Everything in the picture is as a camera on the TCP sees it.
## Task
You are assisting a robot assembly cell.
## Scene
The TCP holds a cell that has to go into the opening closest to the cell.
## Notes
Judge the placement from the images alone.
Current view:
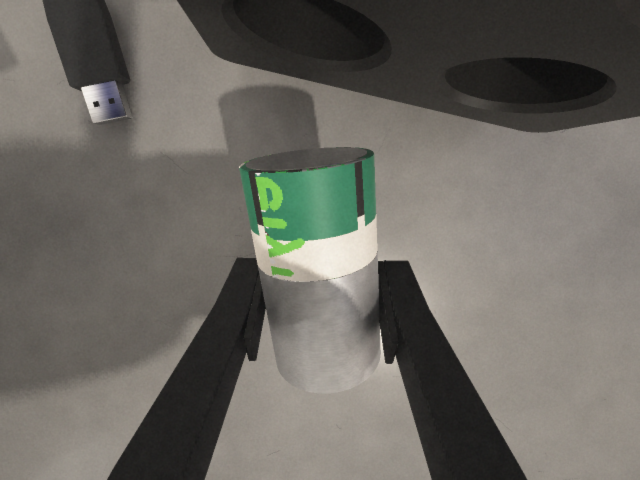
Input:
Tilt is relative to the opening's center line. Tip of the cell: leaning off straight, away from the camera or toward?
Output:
Toward
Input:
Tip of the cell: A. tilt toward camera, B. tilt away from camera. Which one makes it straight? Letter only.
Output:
B
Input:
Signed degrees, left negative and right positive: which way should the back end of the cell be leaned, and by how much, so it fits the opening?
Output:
-17.6°
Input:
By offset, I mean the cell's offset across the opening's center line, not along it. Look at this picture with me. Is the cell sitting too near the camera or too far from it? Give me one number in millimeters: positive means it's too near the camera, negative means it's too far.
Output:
-3 mm
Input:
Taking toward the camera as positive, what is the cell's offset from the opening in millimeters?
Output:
-3 mm
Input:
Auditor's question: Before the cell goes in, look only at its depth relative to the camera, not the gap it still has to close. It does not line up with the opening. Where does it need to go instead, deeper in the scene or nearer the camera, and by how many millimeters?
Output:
Nearer the camera, 3 mm
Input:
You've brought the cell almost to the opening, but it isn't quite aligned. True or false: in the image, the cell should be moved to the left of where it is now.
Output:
True
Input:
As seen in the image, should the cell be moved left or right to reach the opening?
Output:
Left
